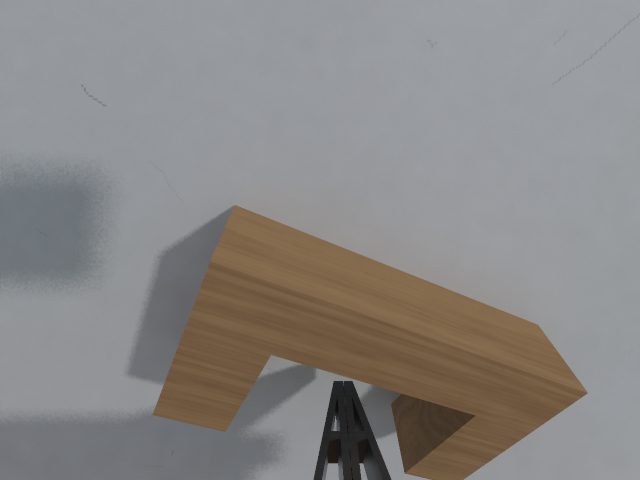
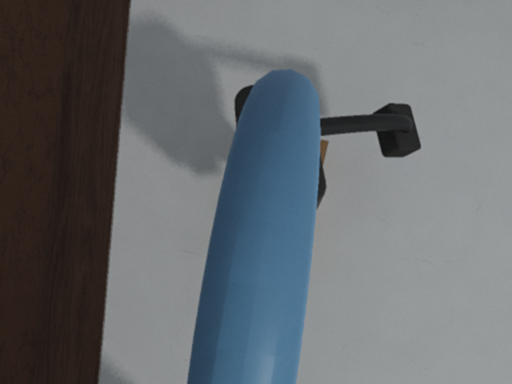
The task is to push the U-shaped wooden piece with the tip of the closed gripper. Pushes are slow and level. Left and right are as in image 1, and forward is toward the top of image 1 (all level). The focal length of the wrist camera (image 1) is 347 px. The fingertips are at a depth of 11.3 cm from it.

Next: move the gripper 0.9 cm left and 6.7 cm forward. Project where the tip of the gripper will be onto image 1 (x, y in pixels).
(313, 204)

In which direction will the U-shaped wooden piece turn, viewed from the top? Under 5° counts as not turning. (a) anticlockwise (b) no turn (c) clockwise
c
